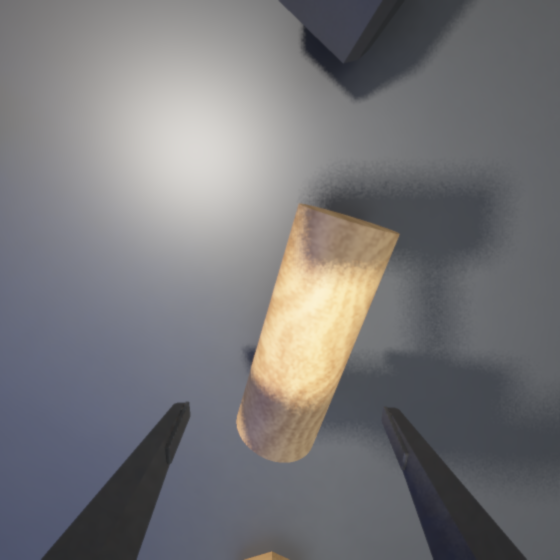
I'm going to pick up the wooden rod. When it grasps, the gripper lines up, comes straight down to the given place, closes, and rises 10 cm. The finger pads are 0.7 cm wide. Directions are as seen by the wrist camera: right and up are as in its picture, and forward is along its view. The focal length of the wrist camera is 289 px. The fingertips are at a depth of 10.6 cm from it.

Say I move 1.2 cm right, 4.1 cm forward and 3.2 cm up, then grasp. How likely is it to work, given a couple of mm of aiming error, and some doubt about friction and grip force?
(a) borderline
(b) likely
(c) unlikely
b

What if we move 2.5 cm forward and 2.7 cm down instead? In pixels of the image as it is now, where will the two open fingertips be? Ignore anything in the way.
(207, 444) and (362, 448)

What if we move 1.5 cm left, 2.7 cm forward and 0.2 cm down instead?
(176, 386) and (329, 390)

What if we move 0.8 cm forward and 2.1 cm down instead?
(196, 452) and (374, 457)
